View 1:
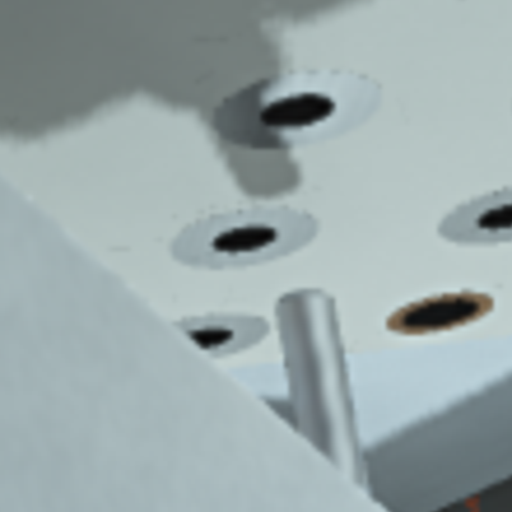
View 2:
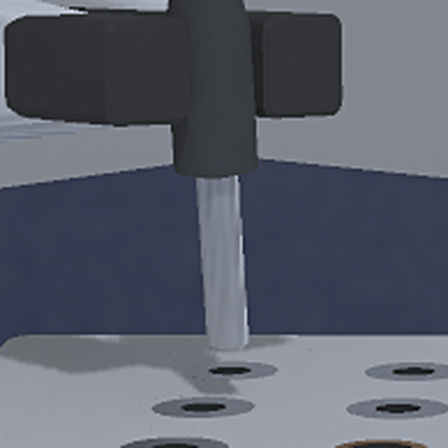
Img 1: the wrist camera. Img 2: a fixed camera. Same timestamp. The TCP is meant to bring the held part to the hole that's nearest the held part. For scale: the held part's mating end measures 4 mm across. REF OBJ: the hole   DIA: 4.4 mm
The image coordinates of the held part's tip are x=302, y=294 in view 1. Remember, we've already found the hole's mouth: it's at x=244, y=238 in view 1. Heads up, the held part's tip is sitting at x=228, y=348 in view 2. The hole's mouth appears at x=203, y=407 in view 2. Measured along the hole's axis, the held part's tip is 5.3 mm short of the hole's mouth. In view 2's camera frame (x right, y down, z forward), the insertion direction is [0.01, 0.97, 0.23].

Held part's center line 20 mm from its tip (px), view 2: x=215, y=147
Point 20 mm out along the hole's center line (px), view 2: x=198, y=201
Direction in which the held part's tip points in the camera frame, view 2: [0.04, 0.94, 0.34]
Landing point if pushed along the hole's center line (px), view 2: x=229, y=402
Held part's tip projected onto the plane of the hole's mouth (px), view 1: x=284, y=218
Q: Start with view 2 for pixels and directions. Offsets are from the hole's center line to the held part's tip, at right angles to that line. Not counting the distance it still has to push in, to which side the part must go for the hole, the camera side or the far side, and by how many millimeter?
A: To the camera side, 2.5 mm.
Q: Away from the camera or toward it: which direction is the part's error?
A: Away from the camera.
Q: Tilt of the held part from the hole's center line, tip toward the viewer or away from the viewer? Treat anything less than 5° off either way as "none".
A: Away
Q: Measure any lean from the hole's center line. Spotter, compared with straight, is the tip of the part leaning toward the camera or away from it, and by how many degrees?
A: Away from the camera, 7°
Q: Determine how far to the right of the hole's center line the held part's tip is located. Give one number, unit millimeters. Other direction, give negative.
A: 2.6
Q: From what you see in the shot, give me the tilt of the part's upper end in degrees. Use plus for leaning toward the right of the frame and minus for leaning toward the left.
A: -2°
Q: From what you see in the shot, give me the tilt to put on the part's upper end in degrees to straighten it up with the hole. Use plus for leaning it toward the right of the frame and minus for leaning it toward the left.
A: 2°
